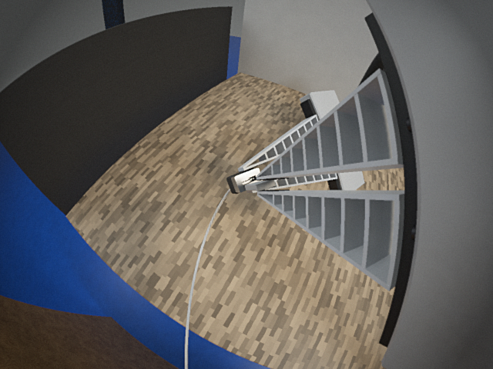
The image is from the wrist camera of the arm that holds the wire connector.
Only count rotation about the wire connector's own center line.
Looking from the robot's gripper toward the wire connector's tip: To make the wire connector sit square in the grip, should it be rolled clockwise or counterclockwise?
Clockwise

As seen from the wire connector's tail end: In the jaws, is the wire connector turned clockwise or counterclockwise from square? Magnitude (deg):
13° counterclockwise

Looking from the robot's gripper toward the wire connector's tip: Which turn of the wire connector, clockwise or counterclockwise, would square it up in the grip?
Clockwise

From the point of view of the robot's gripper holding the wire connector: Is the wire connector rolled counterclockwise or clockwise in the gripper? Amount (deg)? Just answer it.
13° counterclockwise
